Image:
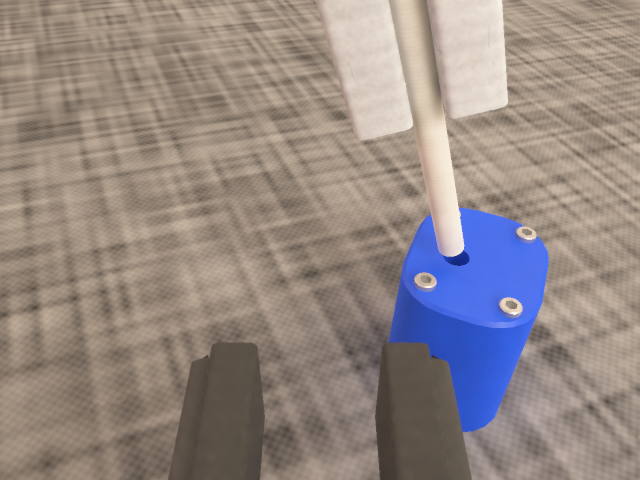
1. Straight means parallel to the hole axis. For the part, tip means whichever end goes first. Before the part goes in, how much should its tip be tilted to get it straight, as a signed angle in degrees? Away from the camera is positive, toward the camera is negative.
-13°

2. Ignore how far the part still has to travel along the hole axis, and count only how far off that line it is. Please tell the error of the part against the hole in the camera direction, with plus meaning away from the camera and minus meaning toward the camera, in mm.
-2 mm

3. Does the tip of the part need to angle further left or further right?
Further left

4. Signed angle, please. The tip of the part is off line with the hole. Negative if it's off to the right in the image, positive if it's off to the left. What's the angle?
-15°

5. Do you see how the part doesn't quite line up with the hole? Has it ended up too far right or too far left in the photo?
It's ended up too far left.
